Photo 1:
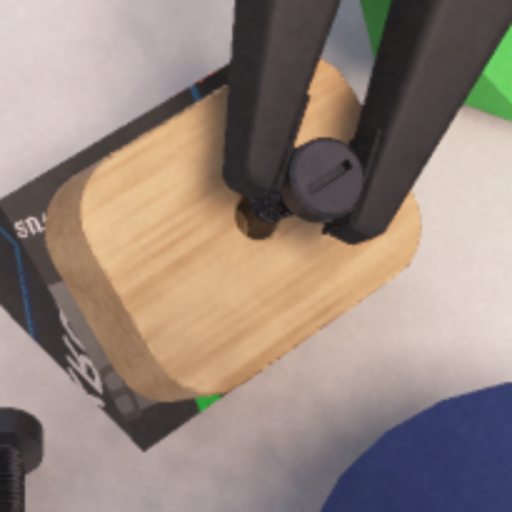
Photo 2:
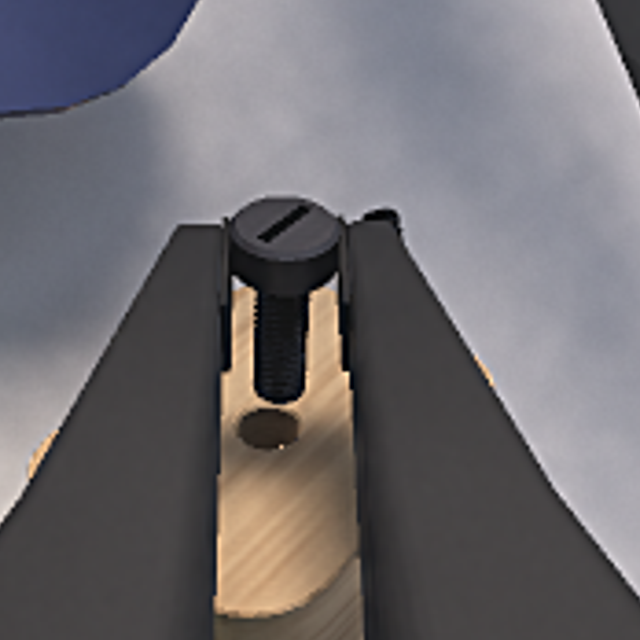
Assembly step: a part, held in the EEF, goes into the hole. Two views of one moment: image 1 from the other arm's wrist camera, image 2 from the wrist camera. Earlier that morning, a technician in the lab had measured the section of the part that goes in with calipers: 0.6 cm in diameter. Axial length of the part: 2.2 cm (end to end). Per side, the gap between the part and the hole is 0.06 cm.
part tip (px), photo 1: (268, 204)
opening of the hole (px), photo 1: (258, 216)
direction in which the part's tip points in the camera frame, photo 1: [-0.35, 0.29, 0.89]
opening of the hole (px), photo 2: (268, 425)
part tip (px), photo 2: (279, 388)
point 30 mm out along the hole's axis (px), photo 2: (265, 208)
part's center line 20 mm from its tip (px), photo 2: (284, 242)
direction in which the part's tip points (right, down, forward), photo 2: [-0.01, 0.79, 0.61]
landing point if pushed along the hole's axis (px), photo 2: (279, 428)
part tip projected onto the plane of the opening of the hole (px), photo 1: (252, 210)

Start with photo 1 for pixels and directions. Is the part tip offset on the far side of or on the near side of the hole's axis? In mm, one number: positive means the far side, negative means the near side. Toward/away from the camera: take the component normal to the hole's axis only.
-1
